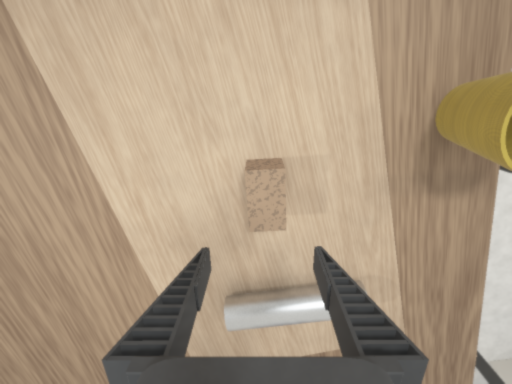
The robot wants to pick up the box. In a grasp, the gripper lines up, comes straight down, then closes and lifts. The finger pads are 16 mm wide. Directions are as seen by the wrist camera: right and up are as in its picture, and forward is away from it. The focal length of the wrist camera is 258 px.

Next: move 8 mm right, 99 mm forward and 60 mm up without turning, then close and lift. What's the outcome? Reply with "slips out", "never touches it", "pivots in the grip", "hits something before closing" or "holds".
holds

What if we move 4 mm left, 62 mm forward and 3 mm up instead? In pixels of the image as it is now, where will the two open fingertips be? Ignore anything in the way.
[218, 236] and [292, 235]

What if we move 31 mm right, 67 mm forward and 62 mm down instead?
[259, 309] and [331, 309]

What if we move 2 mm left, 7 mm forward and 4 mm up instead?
[208, 249] and [307, 248]

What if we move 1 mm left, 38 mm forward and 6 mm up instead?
[218, 237] and [301, 236]
